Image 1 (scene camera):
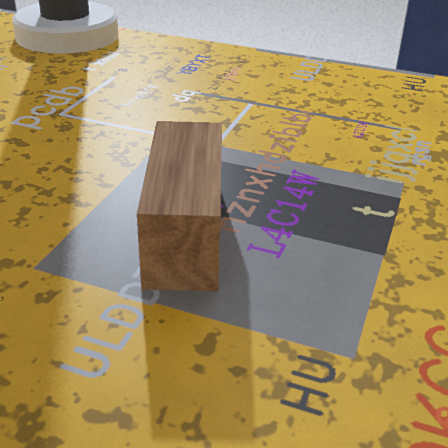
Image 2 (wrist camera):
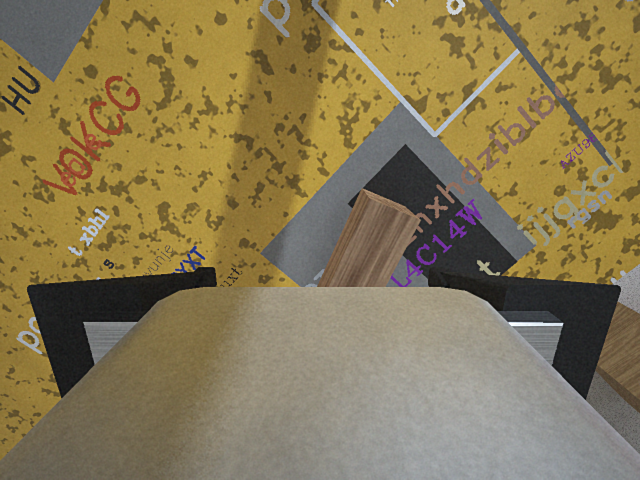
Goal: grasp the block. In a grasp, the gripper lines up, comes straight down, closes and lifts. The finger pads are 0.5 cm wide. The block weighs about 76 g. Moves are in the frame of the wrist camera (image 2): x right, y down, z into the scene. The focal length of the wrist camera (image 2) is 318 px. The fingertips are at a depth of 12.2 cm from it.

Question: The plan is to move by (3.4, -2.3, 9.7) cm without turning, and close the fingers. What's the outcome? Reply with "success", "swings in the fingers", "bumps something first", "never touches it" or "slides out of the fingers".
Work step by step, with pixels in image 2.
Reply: Open fingertips: (311, 227) and (429, 227)
Their height above the table: 2.1 cm
Way in: clear.
The fingers overlap it by 2.0 cm from their tips.
Width at the pads: 3.8 cm
Once gripped, the pads press on it about 20° from head-on.
Weight: about 76 g
Center of mass: (361, 259), 2.6 cm horizontally from the middle of where it's gripped
The pads can hold that.
Answer: success

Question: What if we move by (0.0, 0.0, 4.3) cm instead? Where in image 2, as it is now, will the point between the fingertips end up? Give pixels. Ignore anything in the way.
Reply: (321, 266)

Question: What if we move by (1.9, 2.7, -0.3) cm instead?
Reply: (372, 349)

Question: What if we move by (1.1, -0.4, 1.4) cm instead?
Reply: (348, 263)
